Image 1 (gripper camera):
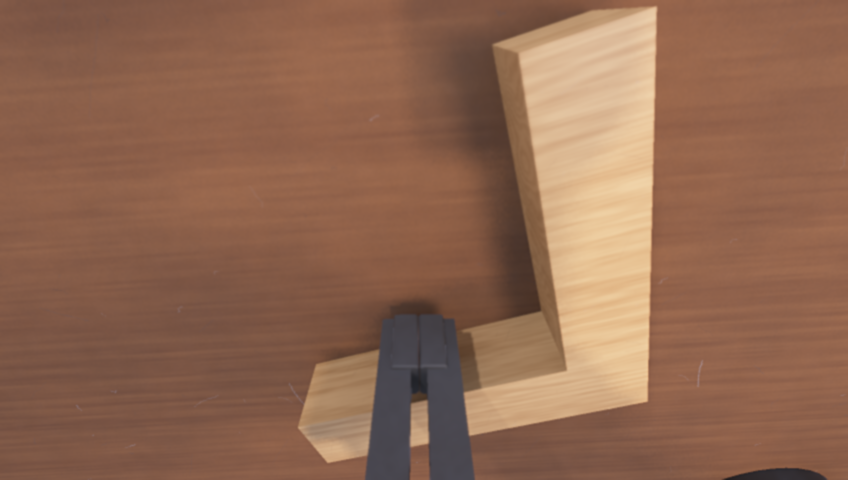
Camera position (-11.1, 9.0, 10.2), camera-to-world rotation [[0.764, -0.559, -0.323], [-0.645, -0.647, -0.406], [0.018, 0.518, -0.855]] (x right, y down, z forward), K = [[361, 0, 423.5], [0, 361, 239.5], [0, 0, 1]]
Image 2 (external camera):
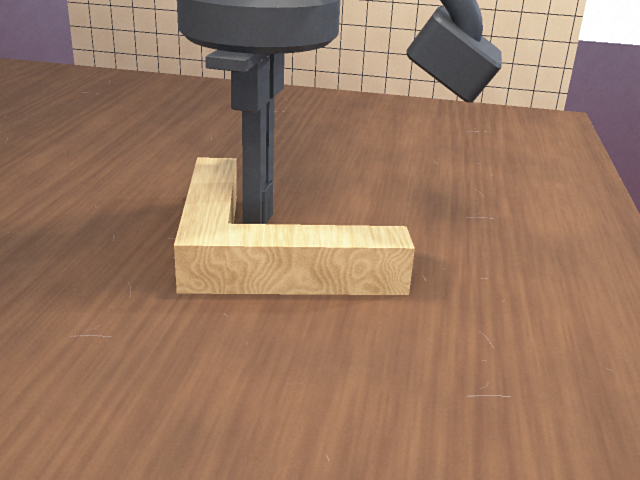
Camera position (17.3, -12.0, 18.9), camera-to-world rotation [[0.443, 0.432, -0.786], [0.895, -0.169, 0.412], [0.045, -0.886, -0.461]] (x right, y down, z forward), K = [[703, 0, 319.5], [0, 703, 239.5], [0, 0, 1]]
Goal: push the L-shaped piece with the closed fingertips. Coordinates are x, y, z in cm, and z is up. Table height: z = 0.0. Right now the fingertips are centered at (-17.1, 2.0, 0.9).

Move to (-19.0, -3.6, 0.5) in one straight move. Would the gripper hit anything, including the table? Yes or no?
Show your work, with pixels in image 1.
Path of the gripper's tip: (418, 327) to (467, 410)
Height above the table: 0.9 cm to 0.5 cm
After 0.7 cm, a finger hits the L-shaped piece at (464, 393).
Answer: Yes
